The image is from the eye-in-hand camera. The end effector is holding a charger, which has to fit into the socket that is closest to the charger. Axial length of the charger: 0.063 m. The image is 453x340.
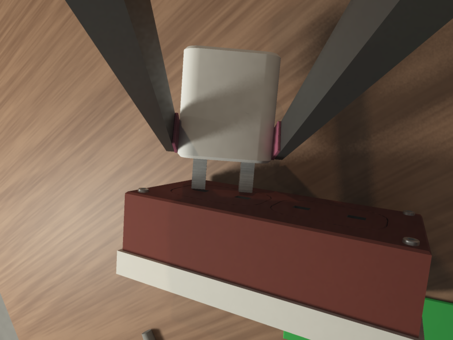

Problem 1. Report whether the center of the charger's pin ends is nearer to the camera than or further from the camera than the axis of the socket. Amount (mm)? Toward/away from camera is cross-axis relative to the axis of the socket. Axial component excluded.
Unclear from this view: probably between 8 mm nearer and 3 mm further. I'd look again from closer, or from another side.
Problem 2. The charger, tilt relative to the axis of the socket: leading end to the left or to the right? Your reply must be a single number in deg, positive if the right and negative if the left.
0
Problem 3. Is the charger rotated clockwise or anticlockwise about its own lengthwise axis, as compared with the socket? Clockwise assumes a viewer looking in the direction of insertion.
anticlockwise
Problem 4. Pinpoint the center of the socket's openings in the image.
[221, 193]
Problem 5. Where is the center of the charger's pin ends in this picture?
[221, 190]
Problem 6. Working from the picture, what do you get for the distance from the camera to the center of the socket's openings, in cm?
16.5 cm
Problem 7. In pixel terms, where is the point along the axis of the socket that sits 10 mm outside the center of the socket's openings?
[223, 172]
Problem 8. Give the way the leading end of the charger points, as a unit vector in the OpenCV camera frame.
[-0.08, 0.99, 0.13]
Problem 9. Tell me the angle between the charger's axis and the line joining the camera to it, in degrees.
80
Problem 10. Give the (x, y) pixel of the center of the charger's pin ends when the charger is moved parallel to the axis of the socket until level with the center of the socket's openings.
[221, 193]
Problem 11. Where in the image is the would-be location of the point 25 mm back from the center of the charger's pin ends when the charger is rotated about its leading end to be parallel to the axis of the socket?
[225, 137]
